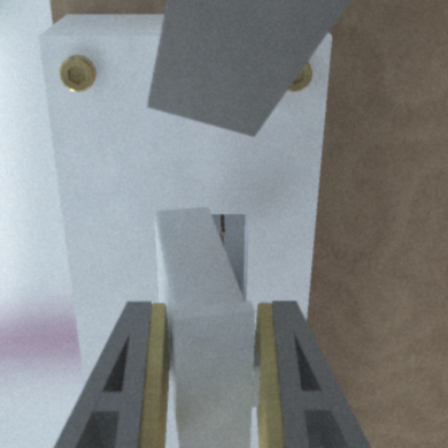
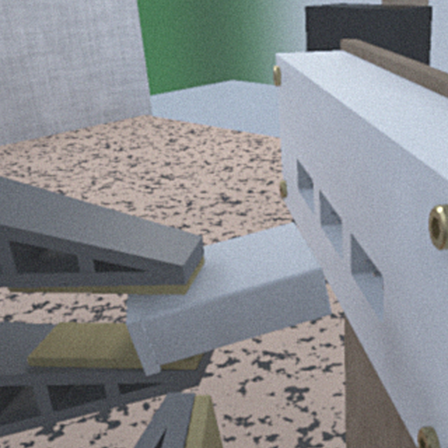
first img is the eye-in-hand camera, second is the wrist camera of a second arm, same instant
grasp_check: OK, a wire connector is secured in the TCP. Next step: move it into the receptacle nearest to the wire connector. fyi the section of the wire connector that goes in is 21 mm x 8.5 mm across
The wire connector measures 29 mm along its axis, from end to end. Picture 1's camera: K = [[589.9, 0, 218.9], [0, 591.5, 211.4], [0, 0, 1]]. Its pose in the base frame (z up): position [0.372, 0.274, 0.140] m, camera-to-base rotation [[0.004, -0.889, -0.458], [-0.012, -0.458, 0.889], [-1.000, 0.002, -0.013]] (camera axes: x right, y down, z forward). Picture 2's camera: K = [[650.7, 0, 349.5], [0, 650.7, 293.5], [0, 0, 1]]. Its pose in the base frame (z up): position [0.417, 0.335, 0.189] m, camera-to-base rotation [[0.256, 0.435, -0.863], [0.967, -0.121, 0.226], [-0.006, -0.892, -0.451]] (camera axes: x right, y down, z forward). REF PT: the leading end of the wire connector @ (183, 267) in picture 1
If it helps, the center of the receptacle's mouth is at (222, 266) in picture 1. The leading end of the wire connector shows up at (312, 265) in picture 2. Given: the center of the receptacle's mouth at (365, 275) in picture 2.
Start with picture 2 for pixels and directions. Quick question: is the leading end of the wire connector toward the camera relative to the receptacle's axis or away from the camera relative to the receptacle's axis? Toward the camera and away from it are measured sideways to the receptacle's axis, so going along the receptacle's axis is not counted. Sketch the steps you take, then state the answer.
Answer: Picture 2: leading end at (312, 265), receptacle at (365, 275)
Picture 1: leading end at (183, 267), receptacle at (222, 266)
Let g be the gap along the axis, d the offset away from picture 2's camera, and s the offset downward in picture 2
s ≈ -2.8 mm
In picture 2 it looks 8.6 mm out along the axis: 0.97 g + 0.25 d = 8.6
In picture 1 it looks -0.1 mm out along the axis: 0.54 g + 0.77 d - 0.33 s = -0.1
Solving: g = 11.2 mm, d = -9.2 mm
Answer: Toward
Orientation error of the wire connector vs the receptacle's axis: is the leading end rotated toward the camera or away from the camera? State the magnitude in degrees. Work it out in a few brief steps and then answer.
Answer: If it were straight, the wire connector would be seen about 80° from end-on
It's seen about 83° from end-on
Its back end leans 83 - 80 = 3° away from the camera, so its leading end points toward the camera
Answer: Toward, 3 degrees
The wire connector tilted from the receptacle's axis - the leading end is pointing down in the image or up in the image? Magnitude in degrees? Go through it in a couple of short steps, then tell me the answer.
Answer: Leading end at (312, 265)
20 mm back along its center line: (193, 299)
If it were straight, that would be at (188, 279)
The difference has a component of 20.2 px down in the image
At about 6.28 px/mm, that's 20.2 / 6.28 = 3.2 mm
Its back end leans asin(3.2 / 20) = 9° that way, so its leading end points up in the image
Answer: Up, 9 degrees
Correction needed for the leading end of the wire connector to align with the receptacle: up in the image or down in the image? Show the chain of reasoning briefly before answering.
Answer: Leading end at (312, 265), receptacle at (365, 275)
Gap along the axis ≈ 11.3 mm
Pushed straight in, it lands at (377, 257)
Its miss has a component of 16.1 px up in the image
Scale that way ≈ 5.67 px/mm
Offset = 16.1 / 5.67 = 2.8 mm
Answer: Down
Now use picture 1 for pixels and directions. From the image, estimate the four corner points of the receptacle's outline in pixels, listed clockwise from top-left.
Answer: (197, 214), (249, 214), (246, 314), (198, 314)
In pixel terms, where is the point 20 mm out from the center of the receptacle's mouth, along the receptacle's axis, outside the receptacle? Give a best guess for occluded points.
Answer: (225, 337)
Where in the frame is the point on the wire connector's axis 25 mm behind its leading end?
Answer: (209, 371)
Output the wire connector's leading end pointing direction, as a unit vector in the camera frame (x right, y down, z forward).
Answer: [-0.18, -0.43, 0.88]
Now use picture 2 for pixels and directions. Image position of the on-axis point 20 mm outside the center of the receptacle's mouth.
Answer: (256, 288)
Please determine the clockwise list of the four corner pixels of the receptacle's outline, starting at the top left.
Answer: (350, 231), (384, 277), (383, 325), (350, 274)
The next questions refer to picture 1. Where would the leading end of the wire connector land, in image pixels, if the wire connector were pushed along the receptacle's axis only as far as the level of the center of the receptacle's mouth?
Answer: (186, 232)
